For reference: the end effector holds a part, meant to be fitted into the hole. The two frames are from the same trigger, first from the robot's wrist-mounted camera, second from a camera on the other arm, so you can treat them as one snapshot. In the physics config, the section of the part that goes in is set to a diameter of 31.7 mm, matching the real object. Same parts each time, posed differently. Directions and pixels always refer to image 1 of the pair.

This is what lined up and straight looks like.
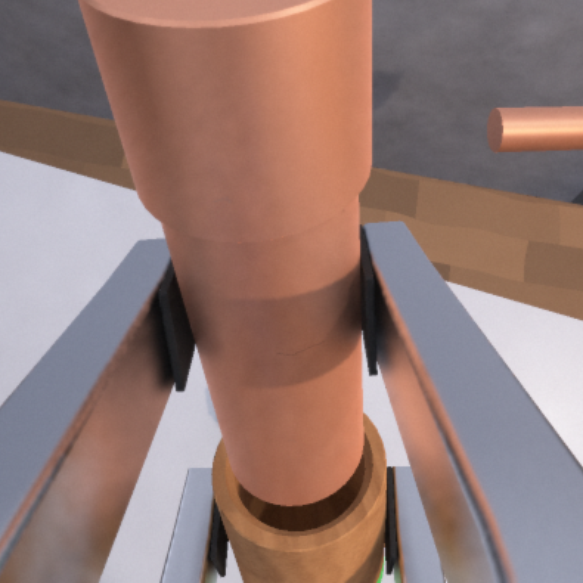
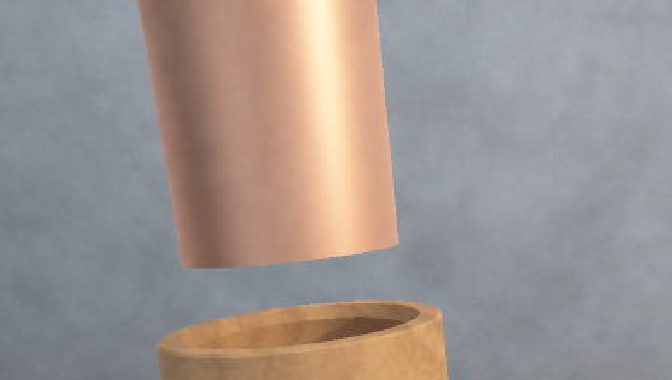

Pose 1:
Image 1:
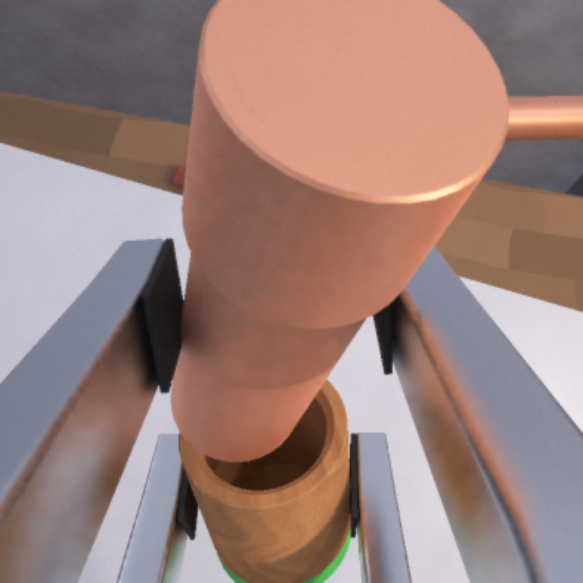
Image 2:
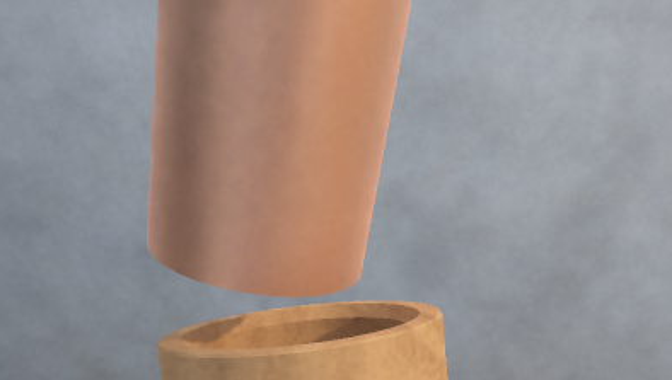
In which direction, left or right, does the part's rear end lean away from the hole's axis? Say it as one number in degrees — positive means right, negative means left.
11.5
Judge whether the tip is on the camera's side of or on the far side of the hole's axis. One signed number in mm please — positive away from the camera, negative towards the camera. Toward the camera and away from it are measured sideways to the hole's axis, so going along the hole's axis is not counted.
3.5
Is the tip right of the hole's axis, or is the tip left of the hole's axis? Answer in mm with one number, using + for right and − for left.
-4.6
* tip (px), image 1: (237, 396)
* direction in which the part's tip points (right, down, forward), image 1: [-0.26, 0.51, 0.82]

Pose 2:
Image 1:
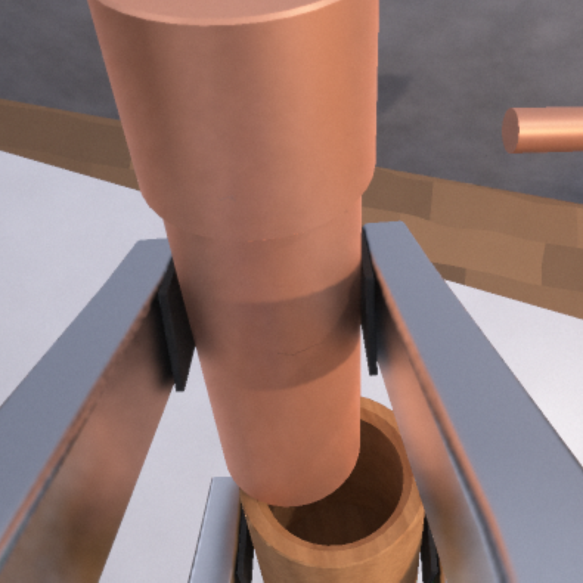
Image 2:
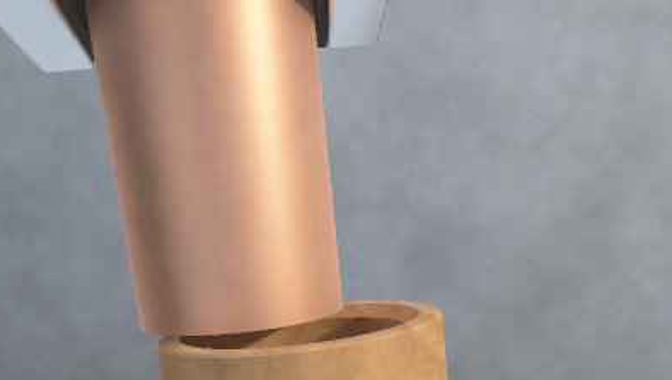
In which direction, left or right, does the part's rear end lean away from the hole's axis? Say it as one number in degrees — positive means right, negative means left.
0.9
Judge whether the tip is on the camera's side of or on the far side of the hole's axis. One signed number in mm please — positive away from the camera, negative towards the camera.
8.5
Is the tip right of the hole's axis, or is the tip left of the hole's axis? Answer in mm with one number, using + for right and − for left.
-8.5
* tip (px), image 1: (292, 441)
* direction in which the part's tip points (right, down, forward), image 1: [0.00, 0.72, 0.69]

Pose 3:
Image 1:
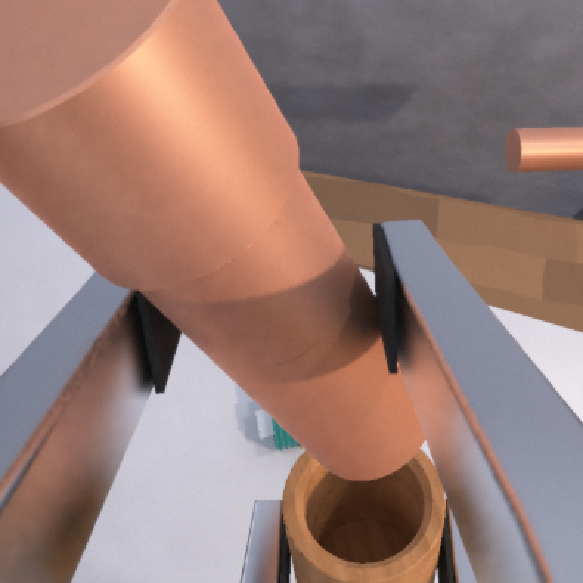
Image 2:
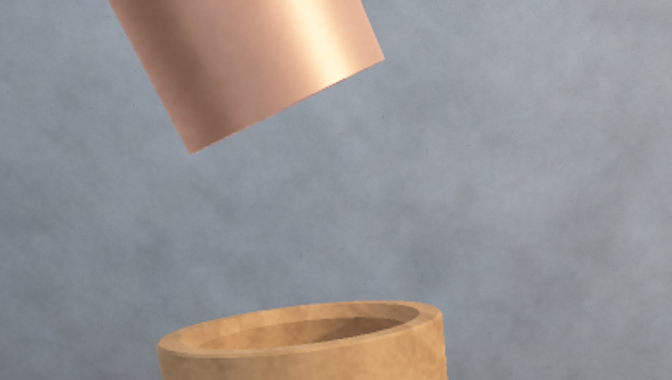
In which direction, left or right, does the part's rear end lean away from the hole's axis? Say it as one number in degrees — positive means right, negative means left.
-19.0
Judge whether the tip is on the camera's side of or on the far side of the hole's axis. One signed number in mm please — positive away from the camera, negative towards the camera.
5.6
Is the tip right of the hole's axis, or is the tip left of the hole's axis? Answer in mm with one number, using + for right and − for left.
1.4
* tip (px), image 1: (368, 414)
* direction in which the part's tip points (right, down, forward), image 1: [0.34, 0.59, 0.73]
